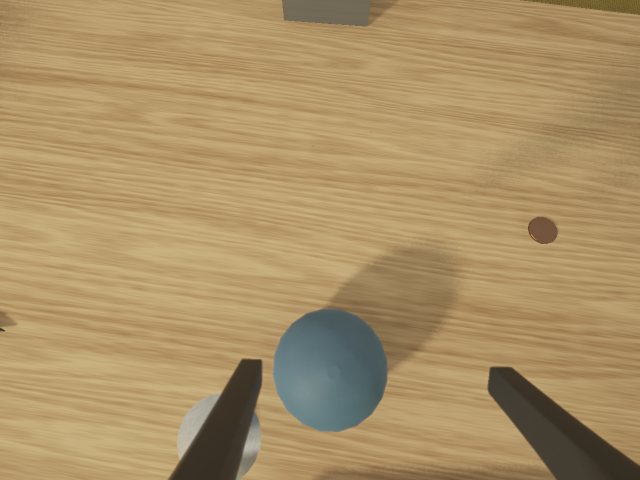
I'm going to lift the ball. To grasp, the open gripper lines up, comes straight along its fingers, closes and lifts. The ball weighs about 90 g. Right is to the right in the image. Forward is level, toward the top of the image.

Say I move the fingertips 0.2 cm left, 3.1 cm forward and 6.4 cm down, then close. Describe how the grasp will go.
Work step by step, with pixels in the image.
Open fingertips: (279, 300) and (418, 304)
Their height above the table: 5.2 cm
Way in: clear.
Between the pads: nothing. They close 0.2 cm to the side of it.
Answer: The fingers miss it, and close on air.

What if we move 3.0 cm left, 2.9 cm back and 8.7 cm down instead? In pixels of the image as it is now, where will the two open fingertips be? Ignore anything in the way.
(230, 410) and (367, 414)

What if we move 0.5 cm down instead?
(265, 370) and (481, 377)

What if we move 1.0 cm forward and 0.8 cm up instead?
(260, 340) and (495, 347)

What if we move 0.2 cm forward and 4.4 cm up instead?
(232, 381) and (590, 392)
